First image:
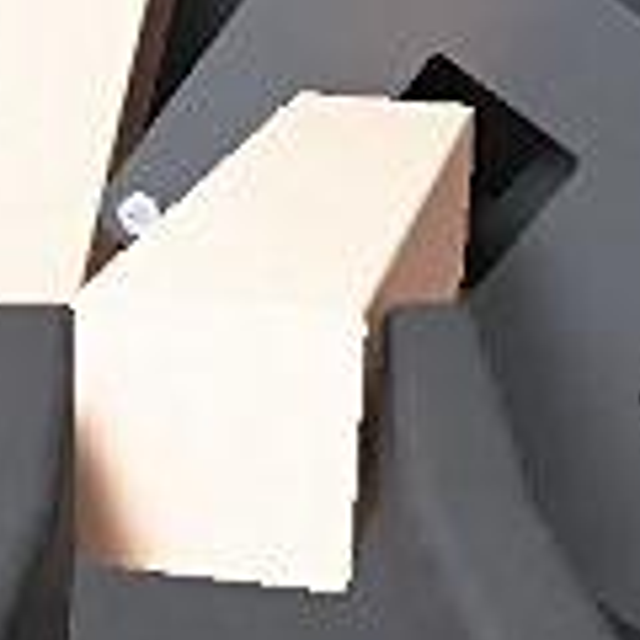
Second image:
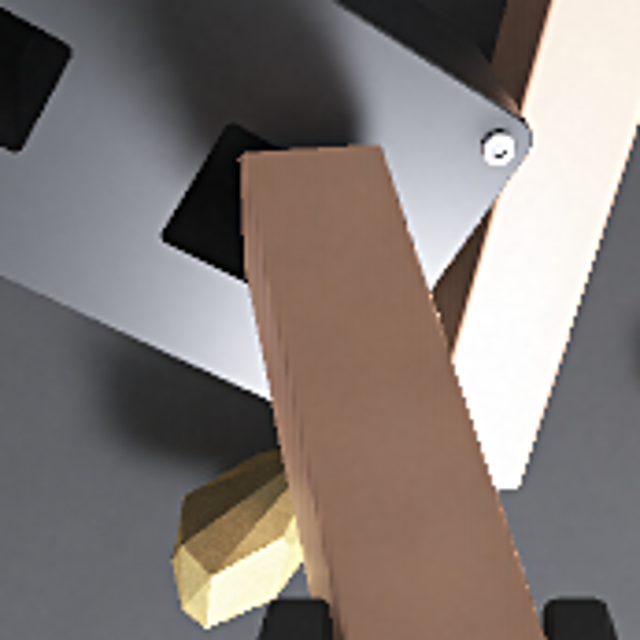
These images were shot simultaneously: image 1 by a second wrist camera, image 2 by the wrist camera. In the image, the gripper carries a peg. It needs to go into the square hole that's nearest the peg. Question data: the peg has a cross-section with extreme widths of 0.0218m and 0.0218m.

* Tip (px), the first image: [378, 188]
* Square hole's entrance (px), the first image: [453, 174]
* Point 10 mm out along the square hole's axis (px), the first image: [444, 200]
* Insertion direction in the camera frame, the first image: [0.21, -0.36, 0.91]
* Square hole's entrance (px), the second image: [254, 213]
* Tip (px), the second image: [312, 211]
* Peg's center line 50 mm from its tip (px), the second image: [366, 419]
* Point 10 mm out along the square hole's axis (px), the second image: [263, 242]
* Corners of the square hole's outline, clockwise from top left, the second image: [229, 119], [351, 188], [278, 299], [157, 239]
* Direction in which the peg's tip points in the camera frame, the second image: [-0.19, -0.73, 0.65]
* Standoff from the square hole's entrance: 4 mm
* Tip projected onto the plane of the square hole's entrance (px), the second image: [308, 201]
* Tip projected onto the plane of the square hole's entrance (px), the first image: [382, 180]

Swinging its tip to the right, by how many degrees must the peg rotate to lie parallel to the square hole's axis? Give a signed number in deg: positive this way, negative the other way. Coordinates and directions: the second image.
-2.3

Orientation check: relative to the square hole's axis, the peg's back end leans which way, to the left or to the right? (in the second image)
Left

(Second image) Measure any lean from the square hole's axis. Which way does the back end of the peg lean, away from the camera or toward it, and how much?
Away from the camera, 7.1 degrees.

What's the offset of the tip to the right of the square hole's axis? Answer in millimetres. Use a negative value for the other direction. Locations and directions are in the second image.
+9

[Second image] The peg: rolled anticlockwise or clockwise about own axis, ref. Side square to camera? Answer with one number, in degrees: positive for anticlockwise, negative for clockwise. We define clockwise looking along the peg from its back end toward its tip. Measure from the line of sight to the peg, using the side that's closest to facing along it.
-12.1

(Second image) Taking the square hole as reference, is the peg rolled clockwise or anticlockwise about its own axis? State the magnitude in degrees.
Anticlockwise, 34.0°

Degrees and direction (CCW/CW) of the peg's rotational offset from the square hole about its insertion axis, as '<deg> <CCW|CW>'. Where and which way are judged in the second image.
34.0 CCW
